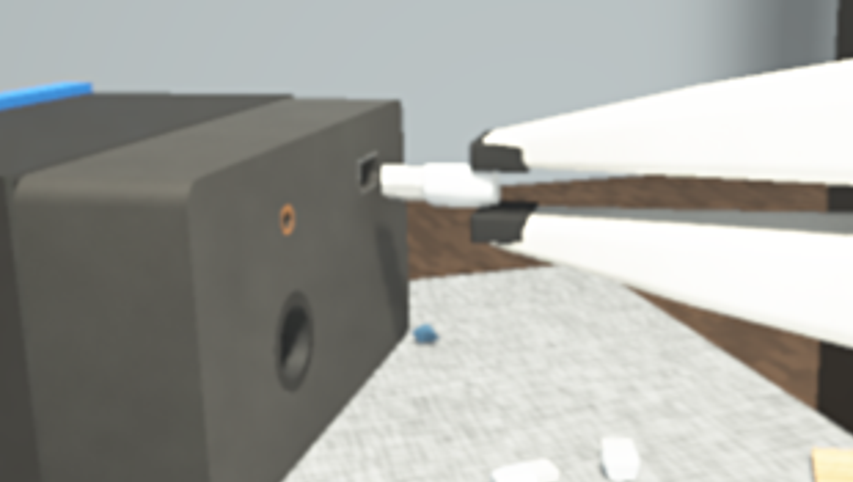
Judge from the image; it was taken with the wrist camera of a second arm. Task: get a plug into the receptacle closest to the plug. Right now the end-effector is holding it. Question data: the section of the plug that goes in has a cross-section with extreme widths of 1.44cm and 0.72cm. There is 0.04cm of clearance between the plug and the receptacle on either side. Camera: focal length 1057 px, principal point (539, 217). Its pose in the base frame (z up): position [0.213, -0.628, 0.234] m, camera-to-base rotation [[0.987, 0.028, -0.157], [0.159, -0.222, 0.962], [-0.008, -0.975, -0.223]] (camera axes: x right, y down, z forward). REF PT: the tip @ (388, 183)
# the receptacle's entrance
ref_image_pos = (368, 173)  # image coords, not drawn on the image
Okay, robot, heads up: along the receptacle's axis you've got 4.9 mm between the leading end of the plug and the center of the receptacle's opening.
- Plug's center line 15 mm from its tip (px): (442, 185)
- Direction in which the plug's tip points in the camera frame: [-0.99, -0.04, 0.14]
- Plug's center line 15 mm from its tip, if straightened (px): (442, 184)
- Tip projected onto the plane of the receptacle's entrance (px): (371, 183)
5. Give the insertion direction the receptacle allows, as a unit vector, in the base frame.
[-1.00, 0.00, 0.00]
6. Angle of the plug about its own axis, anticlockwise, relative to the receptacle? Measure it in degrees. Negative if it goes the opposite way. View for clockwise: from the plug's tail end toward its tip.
-19.0
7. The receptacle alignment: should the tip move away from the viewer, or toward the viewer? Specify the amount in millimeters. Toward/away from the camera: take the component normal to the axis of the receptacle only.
Can't tell exactly from this view: probably between 11 mm toward and 0 mm. I'd look again from closer, or from another side.
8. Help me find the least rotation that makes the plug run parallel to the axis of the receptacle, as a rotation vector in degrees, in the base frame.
[0, -1, -1]
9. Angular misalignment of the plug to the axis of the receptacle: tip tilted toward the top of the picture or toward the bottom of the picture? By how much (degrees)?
0.8° up
